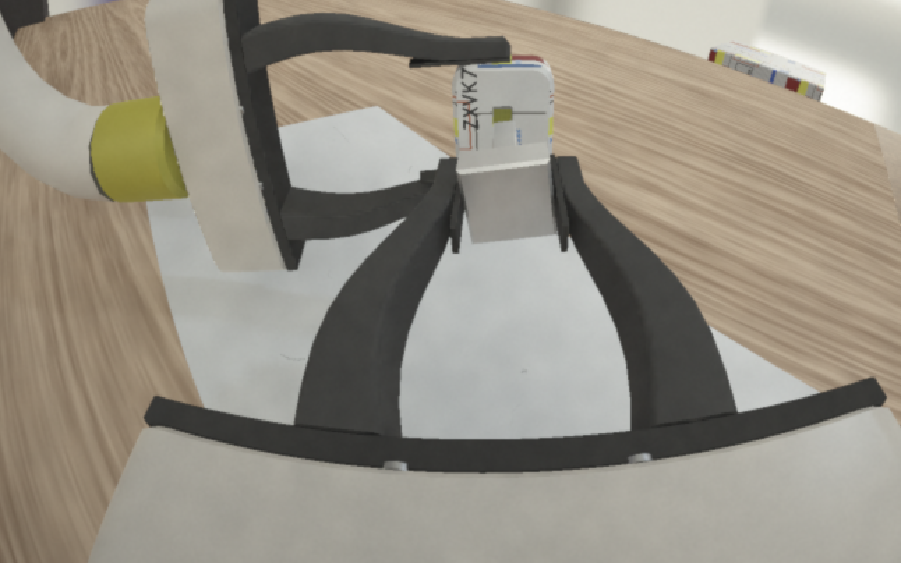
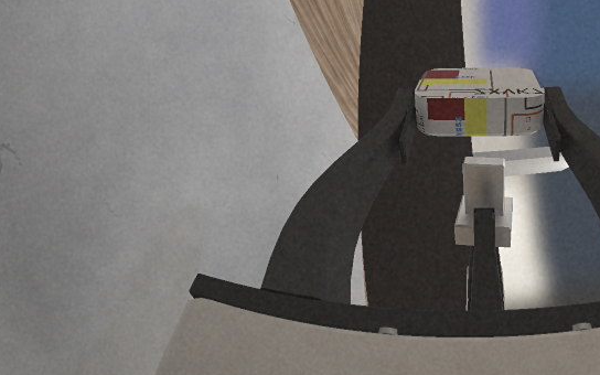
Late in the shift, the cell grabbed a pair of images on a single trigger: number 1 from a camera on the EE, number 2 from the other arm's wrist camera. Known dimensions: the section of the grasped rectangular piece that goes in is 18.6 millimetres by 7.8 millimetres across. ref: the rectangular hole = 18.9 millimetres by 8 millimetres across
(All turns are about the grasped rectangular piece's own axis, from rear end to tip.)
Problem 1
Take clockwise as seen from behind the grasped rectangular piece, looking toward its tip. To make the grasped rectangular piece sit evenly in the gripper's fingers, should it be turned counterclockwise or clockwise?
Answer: Clockwise
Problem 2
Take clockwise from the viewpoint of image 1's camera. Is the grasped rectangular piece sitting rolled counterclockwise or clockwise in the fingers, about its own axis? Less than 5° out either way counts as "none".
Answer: Counterclockwise
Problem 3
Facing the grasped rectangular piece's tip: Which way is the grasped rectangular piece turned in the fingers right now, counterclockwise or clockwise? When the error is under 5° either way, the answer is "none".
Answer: Clockwise
